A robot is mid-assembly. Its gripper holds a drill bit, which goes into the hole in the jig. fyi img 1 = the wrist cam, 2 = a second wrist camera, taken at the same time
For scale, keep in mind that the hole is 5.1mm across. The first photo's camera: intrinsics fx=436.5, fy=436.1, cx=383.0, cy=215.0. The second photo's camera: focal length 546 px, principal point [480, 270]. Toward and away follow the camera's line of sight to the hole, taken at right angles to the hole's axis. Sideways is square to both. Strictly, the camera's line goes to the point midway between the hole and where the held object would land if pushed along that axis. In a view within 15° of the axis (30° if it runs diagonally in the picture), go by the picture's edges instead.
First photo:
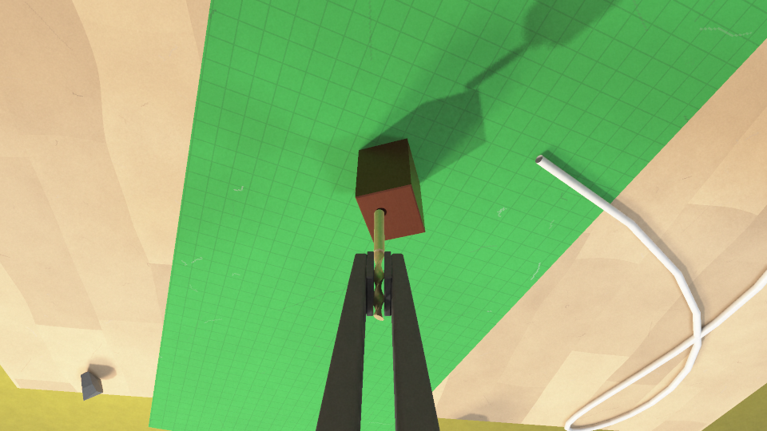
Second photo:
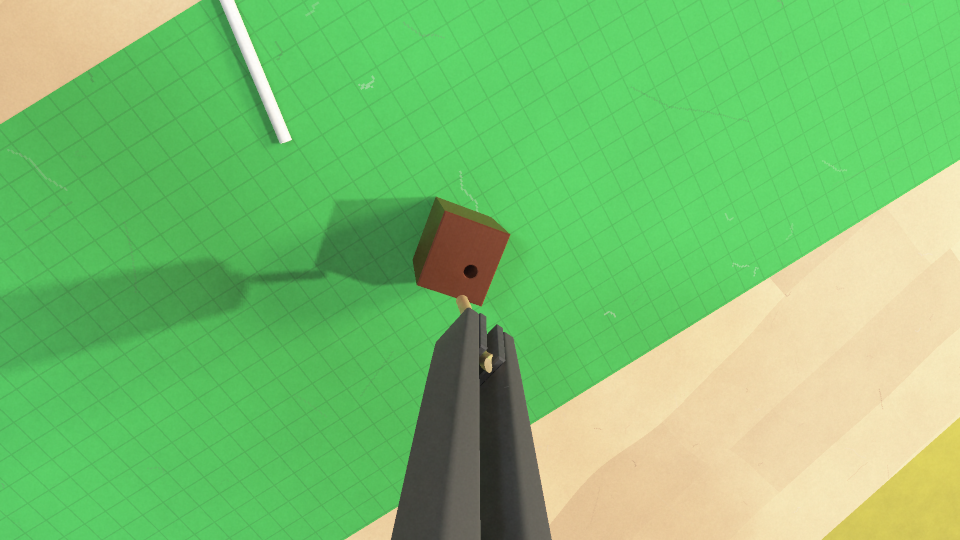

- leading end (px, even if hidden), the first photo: [379, 212]
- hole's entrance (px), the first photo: [381, 212]
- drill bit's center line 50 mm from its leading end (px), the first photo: [378, 306]
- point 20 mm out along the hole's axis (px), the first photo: [381, 242]
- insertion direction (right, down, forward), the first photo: [0.00, -0.64, 0.77]
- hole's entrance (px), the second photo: [470, 271]
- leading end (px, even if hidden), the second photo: [461, 300]
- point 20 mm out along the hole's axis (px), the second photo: [479, 287]
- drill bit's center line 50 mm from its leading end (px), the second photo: [485, 357]
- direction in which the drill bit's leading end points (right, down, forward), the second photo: [-0.16, -0.25, 0.96]
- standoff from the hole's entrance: 10.7 mm
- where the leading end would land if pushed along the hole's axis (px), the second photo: [458, 291]
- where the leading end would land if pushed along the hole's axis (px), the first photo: [379, 197]

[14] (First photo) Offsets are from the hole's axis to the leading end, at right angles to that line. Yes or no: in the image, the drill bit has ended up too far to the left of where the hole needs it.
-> Yes

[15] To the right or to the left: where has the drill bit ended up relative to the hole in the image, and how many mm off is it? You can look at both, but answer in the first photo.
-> To the left, 0.8 mm

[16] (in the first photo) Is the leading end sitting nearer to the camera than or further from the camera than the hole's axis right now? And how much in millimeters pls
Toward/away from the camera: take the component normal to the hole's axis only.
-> nearer, 8.7 mm

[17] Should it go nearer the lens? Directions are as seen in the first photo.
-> No

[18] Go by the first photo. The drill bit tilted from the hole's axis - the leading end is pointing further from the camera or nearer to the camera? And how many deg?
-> 0°

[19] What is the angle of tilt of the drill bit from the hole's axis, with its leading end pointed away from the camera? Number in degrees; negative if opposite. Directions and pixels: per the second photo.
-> 0
